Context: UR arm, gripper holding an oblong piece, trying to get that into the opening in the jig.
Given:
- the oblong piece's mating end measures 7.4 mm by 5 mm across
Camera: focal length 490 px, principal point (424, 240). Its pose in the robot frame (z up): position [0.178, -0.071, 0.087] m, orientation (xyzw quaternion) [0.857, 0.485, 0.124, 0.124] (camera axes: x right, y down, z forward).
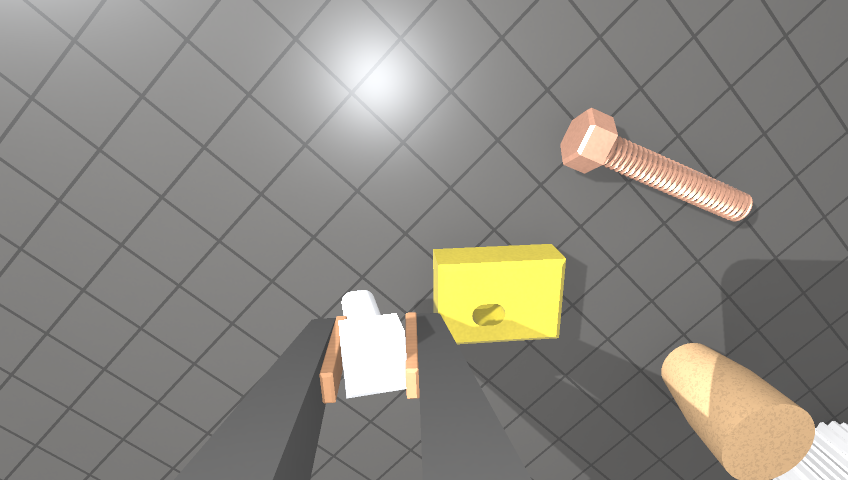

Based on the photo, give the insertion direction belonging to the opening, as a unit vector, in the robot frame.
[0.00, 0.00, -1.00]
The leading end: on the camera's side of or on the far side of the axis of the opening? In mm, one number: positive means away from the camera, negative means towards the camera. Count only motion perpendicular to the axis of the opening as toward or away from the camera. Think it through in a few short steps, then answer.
Leading end at (358, 301), opening at (488, 314)
Gap along the axis ≈ 7.0 mm
Pushed straight in, it lands at (359, 288)
Its miss has a component of 53.3 px towards the camera
Scale that way ≈ 3.65 px/mm
Offset = 53.3 / 3.65 = 14.6 mm
Final answer: -14.6
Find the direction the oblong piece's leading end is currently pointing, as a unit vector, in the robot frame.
[0.04, -0.17, -0.98]
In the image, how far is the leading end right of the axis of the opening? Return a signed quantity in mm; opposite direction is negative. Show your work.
Leading end at (358, 301), opening at (488, 314)
Gap along the axis ≈ 7.0 mm
Pushed straight in, it lands at (359, 288)
Its miss has a component of 121.3 px left
Scale that way ≈ 4.07 px/mm
Offset = 121.3 / 4.07 = 29.8 mm
Final answer: -29.8
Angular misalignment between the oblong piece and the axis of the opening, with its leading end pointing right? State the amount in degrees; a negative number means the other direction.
-9
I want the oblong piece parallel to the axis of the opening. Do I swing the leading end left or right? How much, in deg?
9° right
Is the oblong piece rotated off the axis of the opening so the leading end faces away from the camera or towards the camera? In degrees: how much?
5° away
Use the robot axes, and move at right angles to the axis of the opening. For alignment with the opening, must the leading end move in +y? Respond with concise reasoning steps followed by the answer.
Move right ≈ 29.8 mm, along [0.33, 0.94, 0.00]
Move away from the camera ≈ 14.6 mm, along [0.94, -0.33, 0.00]
y: 29.8 × 0.94 + 14.6 × -0.33 = 23.2 mm
Final answer: yes
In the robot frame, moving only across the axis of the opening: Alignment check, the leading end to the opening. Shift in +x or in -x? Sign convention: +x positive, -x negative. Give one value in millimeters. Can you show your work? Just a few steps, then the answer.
Move right ≈ 29.8 mm, along [0.33, 0.94, 0.00]
Move away from the camera ≈ 14.6 mm, along [0.94, -0.33, 0.00]
x: 29.8 × 0.33 + 14.6 × 0.94 = 23.6 mm
Final answer: 23.6
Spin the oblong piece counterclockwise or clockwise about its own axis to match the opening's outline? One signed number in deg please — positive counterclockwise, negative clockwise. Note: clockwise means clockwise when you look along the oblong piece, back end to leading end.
-1
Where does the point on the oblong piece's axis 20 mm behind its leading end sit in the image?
(367, 336)
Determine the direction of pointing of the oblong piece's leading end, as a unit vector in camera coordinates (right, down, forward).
[-0.22, -0.21, 0.95]
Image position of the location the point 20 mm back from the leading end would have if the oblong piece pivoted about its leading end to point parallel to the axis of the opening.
(354, 349)
